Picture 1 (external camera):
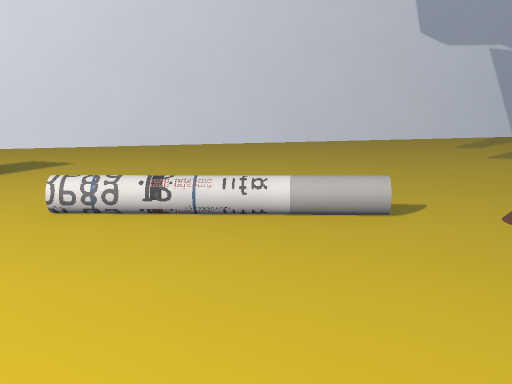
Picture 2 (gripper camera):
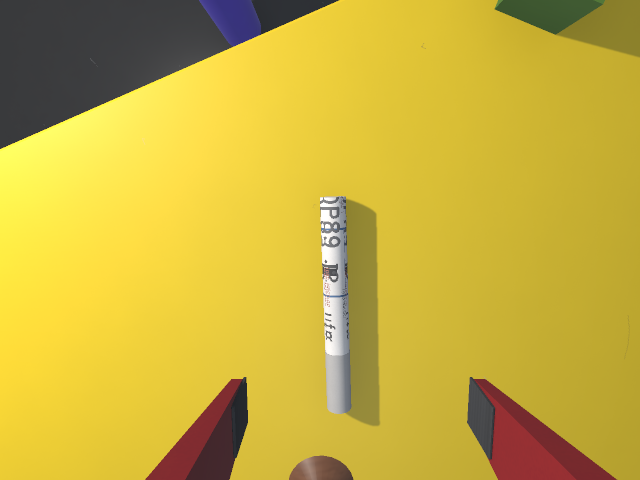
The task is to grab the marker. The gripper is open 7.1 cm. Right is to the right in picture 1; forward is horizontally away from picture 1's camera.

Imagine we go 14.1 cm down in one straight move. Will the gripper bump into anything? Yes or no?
Yes
